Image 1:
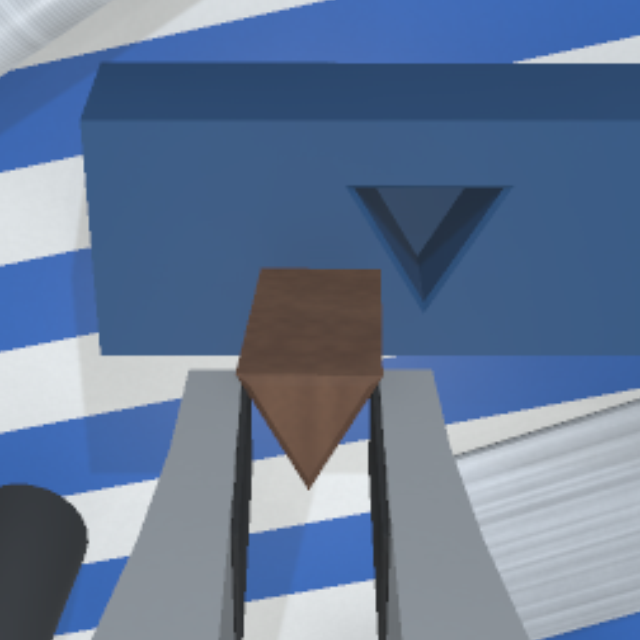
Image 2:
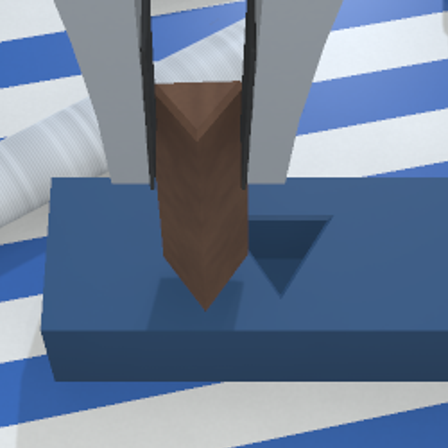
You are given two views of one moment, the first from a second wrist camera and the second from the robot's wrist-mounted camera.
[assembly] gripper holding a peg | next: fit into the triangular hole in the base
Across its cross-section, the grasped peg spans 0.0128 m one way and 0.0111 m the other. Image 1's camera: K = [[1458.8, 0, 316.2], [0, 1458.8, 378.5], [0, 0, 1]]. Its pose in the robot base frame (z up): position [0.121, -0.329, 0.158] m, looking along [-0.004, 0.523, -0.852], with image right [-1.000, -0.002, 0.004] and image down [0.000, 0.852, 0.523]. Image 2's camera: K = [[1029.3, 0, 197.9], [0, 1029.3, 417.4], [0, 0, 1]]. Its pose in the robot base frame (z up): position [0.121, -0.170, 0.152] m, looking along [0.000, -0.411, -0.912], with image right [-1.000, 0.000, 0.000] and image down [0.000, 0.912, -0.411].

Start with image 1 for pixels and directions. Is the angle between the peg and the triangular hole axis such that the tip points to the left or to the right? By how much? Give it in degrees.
1° right
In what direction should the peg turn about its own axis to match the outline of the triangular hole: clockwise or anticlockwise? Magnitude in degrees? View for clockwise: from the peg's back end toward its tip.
0°
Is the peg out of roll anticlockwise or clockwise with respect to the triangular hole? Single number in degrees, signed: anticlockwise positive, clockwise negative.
0
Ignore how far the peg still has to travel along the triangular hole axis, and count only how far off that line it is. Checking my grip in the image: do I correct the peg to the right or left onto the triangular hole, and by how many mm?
Right, 12 mm
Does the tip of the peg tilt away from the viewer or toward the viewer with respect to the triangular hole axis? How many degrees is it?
10° away
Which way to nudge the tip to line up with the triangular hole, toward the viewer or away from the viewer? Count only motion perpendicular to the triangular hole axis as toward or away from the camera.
toward
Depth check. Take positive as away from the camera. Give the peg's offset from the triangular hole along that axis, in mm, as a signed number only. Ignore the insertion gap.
+6
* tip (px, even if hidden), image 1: (320, 299)
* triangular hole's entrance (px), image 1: (427, 229)
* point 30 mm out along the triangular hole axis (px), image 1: (450, 376)
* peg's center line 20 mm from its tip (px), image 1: (314, 365)
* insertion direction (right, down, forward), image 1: [0.00, -0.52, 0.85]
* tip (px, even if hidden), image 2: (205, 277)
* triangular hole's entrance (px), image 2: (278, 242)
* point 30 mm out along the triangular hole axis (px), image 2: (295, 109)
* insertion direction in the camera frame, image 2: [0.00, 0.41, 0.91]
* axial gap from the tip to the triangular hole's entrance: 2 mm
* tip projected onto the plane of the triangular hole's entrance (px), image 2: (205, 283)
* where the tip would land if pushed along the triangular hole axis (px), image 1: (320, 291)
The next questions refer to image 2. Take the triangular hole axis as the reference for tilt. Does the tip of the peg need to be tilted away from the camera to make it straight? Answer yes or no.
yes
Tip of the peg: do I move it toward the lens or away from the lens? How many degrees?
Away from the lens, 10°
